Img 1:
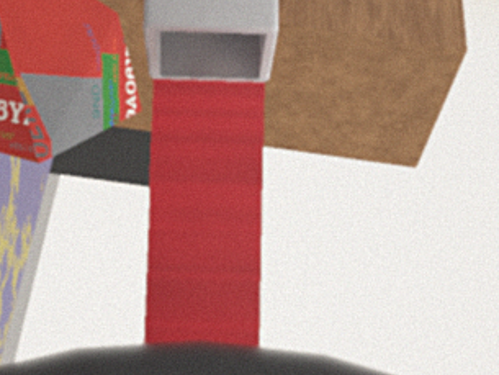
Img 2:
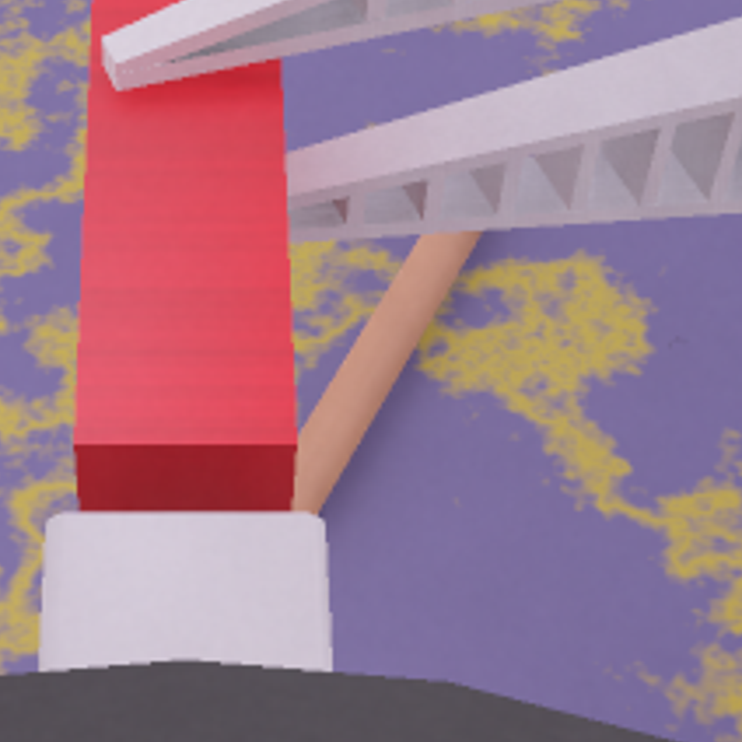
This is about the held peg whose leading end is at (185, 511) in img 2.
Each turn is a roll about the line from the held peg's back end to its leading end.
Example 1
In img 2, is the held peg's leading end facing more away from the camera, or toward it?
Toward
